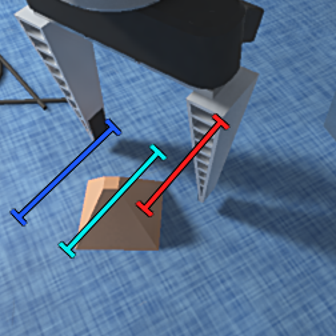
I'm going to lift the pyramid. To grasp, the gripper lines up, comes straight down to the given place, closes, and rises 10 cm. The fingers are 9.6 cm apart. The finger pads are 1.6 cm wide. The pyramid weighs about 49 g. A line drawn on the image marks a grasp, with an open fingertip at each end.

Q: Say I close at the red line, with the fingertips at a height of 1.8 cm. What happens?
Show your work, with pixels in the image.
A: Open fingertips: [144, 208] and [220, 121]
Way in: a finger hits the pyramid at [129, 197].
Answer: A finger hits the pyramid on the way in.
